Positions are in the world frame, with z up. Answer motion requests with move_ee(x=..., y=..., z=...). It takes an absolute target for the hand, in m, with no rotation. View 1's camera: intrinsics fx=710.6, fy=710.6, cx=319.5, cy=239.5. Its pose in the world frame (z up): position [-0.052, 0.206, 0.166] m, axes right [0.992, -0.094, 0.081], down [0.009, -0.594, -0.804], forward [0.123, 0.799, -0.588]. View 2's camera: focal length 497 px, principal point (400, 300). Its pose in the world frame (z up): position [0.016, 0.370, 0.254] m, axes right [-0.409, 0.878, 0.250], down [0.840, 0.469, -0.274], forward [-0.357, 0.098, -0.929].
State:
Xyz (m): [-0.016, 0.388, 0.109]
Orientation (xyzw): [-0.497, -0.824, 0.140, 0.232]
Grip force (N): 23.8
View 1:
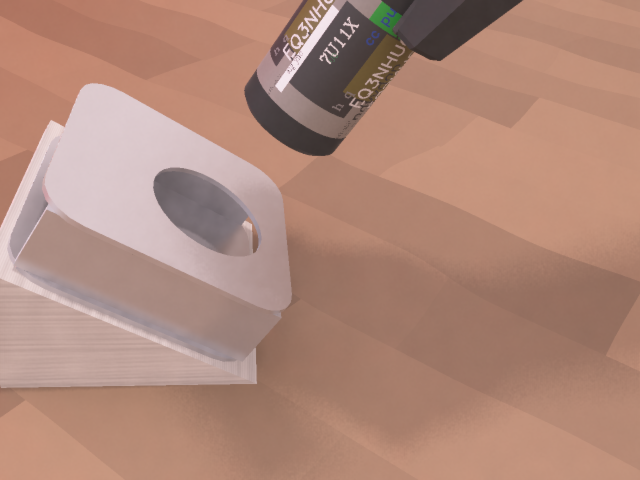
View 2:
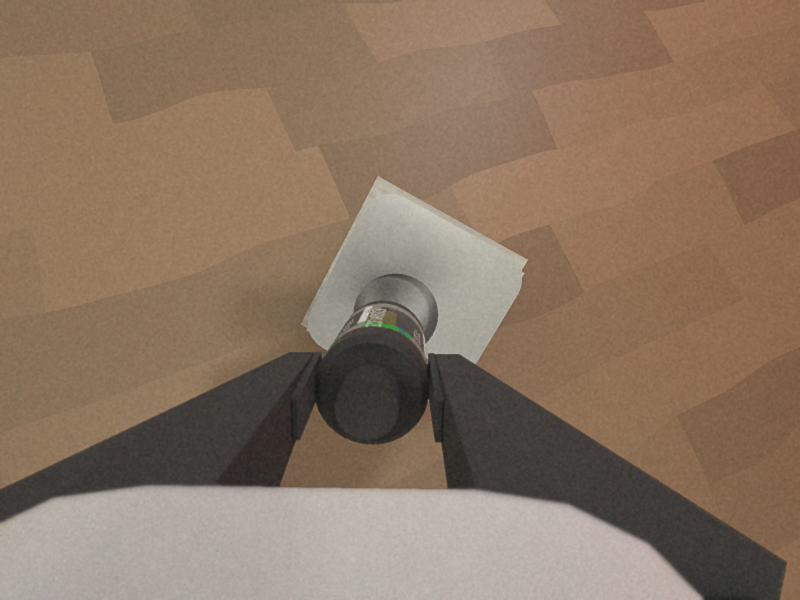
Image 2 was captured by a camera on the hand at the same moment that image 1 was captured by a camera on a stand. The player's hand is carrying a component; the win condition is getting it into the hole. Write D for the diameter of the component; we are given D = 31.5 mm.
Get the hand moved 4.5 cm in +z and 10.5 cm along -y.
move_ee(x=-0.016, y=0.283, z=0.154)
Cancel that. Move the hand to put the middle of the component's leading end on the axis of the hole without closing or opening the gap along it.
move_ee(x=-0.018, y=0.392, z=0.110)
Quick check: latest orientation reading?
[-0.497, -0.824, 0.140, 0.232]
